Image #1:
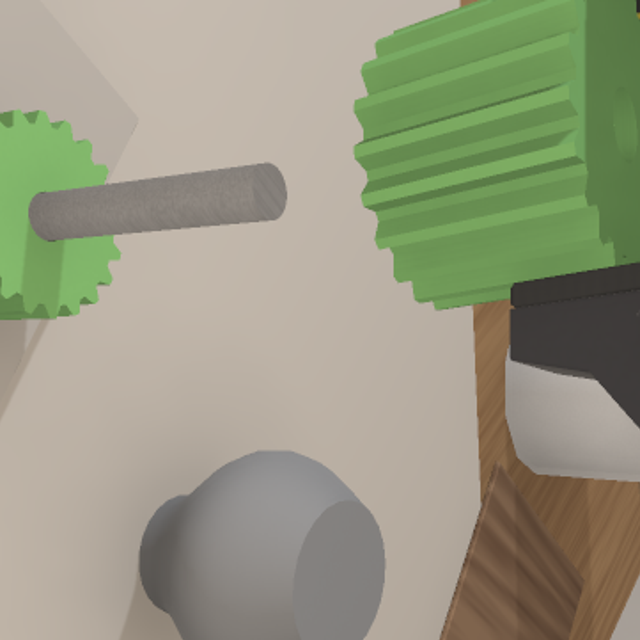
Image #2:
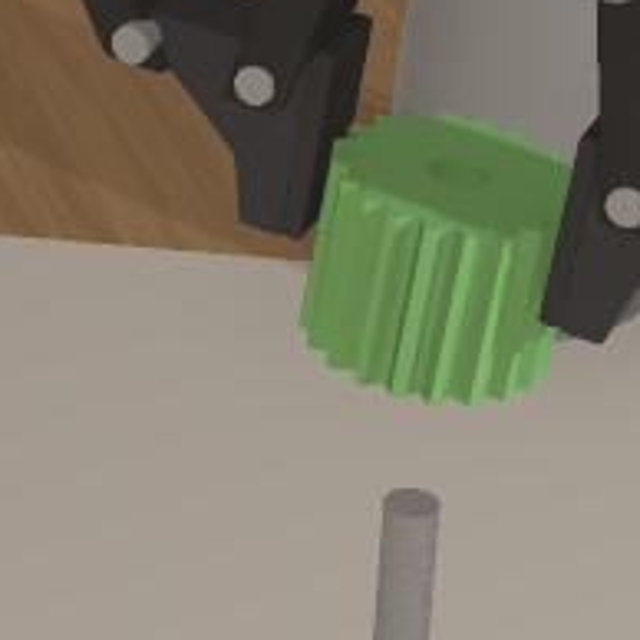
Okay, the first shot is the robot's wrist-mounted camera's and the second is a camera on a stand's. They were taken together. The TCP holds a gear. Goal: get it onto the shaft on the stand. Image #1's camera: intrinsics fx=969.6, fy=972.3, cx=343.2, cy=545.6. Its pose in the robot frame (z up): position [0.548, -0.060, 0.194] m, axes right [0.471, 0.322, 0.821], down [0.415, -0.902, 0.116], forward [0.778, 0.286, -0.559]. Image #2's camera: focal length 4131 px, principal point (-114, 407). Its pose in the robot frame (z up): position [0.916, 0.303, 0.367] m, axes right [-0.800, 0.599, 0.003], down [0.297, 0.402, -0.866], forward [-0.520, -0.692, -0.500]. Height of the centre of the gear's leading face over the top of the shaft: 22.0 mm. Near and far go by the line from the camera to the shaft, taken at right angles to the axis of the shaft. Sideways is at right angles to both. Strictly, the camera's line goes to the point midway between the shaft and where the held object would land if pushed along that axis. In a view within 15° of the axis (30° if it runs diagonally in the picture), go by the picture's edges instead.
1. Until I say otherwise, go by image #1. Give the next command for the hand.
Tilt the gear's tail end 6 deg toward the bottom of the picture, pivoting on its leading end. Then slide it straight on.
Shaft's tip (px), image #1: (270, 191)
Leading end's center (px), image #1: (427, 175)
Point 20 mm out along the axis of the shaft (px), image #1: (411, 175)
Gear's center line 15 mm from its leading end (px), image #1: (557, 142)
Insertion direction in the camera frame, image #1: [-0.82, -0.12, 0.56]
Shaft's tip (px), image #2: (411, 502)
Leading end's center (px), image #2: (423, 338)
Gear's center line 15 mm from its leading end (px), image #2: (447, 225)
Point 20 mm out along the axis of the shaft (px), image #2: (423, 353)
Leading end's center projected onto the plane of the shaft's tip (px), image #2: (410, 502)
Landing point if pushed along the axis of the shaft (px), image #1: (270, 192)
